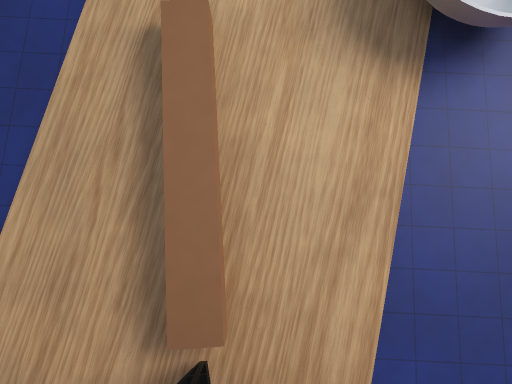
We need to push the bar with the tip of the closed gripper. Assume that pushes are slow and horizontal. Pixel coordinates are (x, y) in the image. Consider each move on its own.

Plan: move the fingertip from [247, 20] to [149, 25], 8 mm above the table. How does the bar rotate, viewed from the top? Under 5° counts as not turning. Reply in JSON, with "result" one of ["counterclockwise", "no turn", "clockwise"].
{"result": "counterclockwise"}

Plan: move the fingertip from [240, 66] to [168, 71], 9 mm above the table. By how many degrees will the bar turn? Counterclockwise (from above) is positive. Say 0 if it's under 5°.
16

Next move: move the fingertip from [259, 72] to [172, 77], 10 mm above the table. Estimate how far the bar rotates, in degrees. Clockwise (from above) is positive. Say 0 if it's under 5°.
-16
